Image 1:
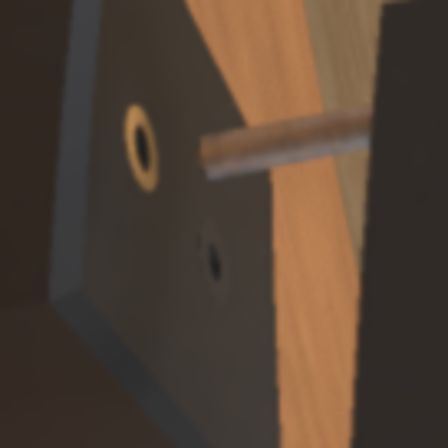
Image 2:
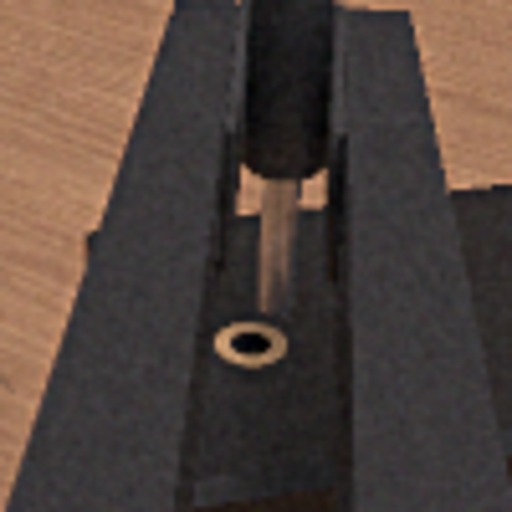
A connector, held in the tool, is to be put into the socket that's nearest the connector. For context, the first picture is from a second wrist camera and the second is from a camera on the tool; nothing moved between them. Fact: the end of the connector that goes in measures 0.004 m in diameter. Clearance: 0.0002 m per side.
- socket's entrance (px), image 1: (141,148)
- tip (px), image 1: (201,159)
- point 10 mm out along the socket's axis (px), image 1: (245,128)
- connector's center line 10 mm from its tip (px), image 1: (306,138)
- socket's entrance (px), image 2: (250,344)
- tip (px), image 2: (274,308)
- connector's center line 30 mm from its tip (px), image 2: (290,56)
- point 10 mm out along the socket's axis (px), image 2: (254,269)
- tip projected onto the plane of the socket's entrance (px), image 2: (272,346)
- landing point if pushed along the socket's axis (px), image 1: (149,169)

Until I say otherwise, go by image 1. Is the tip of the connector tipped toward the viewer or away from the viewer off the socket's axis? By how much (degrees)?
toward, 2°

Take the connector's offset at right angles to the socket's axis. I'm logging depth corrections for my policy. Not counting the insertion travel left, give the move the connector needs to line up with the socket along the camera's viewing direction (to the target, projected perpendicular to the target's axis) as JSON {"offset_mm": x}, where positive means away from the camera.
{"offset_mm": -1.2}

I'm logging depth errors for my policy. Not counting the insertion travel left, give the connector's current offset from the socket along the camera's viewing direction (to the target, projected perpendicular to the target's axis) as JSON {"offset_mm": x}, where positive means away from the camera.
{"offset_mm": 1.2}

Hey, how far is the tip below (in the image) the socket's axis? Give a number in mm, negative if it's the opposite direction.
+2.0

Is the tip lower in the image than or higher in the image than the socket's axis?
lower
